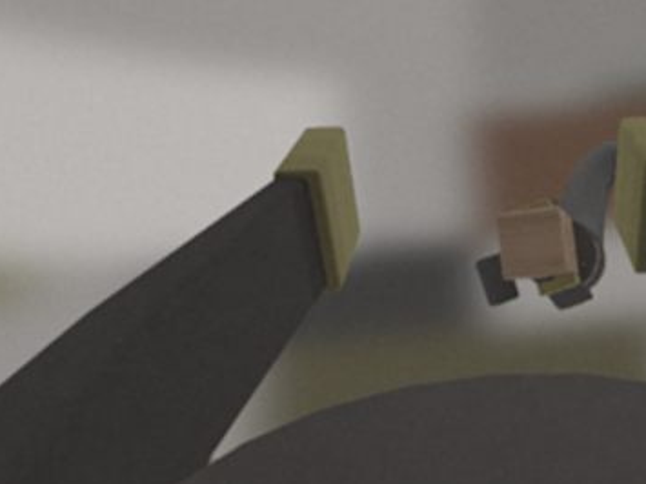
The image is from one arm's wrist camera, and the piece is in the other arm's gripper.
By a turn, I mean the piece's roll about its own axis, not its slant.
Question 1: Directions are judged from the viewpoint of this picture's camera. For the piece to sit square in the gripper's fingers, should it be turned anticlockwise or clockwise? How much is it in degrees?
12° anticlockwise
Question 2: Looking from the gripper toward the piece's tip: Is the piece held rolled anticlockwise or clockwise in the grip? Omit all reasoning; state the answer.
anticlockwise
